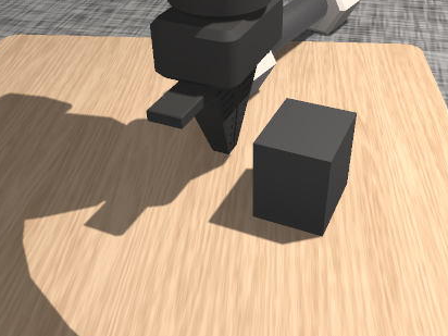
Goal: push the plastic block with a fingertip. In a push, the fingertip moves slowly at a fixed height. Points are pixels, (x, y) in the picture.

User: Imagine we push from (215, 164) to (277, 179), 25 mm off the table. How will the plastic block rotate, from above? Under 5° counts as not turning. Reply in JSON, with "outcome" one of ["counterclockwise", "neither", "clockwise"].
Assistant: {"outcome": "counterclockwise"}
